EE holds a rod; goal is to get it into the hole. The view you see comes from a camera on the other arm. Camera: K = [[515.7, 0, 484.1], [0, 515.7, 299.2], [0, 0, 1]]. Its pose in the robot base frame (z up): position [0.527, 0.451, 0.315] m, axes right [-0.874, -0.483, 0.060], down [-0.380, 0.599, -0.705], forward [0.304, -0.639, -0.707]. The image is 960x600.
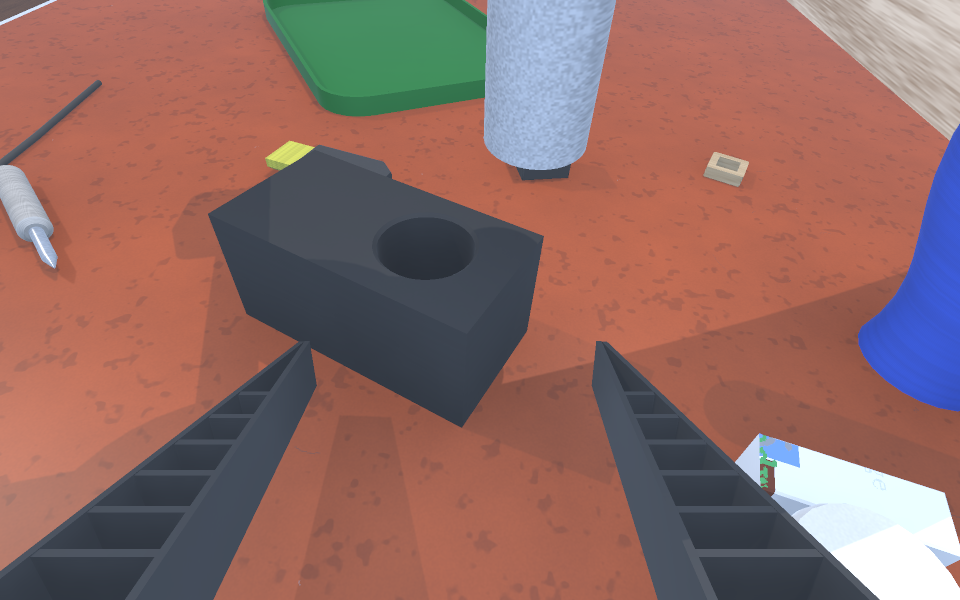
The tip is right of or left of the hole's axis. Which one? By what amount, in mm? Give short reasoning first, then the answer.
Tip at (535, 138), hole at (426, 243)
Gap along the axis ≈ 33.7 mm
Pushed straight in, it lands at (520, 241)
Its miss has a component of 94.2 px right
Scale that way ≈ 3.33 px/mm
Offset = 94.2 / 3.33 = 28.3 mm
Answer: Right, 28.3 mm
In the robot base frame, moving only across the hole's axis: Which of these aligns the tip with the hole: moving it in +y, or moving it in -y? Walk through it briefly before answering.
Move right ≈ -28.3 mm, along [-0.89, -0.46, 0.00]
Move away from the camera ≈ -3.8 mm, along [0.46, -0.89, 0.00]
y: -28.3 × -0.46 + -3.8 × -0.89 = 16.4 mm
Answer: +y
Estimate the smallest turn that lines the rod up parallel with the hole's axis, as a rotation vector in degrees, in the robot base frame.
[5, 1, 0]
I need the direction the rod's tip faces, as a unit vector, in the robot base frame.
[0.01, -0.09, -1.00]
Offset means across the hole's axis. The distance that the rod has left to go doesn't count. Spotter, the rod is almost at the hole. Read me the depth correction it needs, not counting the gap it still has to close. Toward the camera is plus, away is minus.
+3.8 mm
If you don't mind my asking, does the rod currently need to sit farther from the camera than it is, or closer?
closer
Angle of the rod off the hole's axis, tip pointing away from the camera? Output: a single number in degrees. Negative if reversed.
5
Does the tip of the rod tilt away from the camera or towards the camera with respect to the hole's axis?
Away
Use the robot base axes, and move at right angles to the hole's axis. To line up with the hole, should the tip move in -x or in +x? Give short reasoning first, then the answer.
Move right ≈ -28.3 mm, along [-0.89, -0.46, 0.00]
Move away from the camera ≈ -3.8 mm, along [0.46, -0.89, 0.00]
x: -28.3 × -0.89 + -3.8 × 0.46 = 23.4 mm
Answer: +x
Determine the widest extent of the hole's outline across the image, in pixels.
99 px
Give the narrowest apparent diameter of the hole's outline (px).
62 px
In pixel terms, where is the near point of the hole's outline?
(420, 276)
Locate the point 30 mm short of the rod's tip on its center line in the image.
(549, 14)
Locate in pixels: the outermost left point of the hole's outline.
(376, 240)
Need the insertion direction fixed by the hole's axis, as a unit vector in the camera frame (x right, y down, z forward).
[-0.06, 0.70, 0.71]
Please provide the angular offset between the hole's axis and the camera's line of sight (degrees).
51 degrees
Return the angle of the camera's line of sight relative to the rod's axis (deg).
57 degrees
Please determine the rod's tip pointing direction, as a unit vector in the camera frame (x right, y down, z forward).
[-0.03, 0.64, 0.77]
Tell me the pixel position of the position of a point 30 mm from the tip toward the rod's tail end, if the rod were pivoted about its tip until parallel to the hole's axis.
(553, 10)
